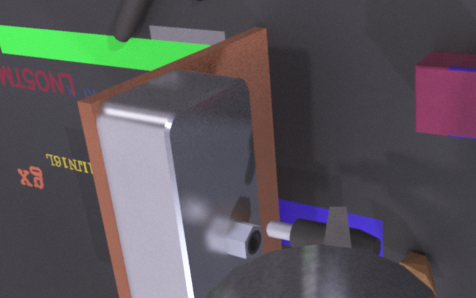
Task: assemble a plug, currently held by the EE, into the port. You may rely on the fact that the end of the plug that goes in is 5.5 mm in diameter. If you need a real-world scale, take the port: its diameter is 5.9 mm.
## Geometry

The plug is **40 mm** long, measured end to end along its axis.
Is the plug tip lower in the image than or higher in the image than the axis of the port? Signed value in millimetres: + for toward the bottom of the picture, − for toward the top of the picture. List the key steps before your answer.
Leading end at [269, 228], port at [254, 242]
Gap along the axis ≈ 4.7 mm
Pushed straight in, it lands at [257, 225]
Its miss has a component of 17.5 px toward the top of the picture
Scale that way ≈ 2.95 px/mm
Offset = 17.5 / 2.95 = 5.9 mm
=> -5.9
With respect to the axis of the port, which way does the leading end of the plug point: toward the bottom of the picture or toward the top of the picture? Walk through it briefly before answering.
Leading end at [269, 228]
30 mm back along its center line: [349, 243]
If it were straight, that would be at [349, 248]
The difference has a component of 4.0 px toward the top of the picture
At about 3.16 px/mm, that's 4.0 / 3.16 = 1.3 mm
Its rear end leans asin(1.3 / 30) = 2° that way, so its leading end points toward the bottom of the picture
=> Down
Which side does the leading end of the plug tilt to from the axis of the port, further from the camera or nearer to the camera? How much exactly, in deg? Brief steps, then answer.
If it were straight, the plug would be seen about 62° from end-on
It's seen about 59° from end-on
Its rear end leans 62 - 59 = 3° nearer to the camera, so its leading end points further from the camera
=> 3° further
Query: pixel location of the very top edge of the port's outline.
[256, 234]
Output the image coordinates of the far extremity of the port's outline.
[258, 243]
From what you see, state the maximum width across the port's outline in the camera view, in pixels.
17
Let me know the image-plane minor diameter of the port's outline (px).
8
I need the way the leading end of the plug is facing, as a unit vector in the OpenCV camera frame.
[-0.89, -0.12, 0.44]
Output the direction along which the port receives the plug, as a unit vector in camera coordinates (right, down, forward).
[-0.90, -0.17, 0.40]
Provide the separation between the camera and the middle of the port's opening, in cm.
21.5 cm
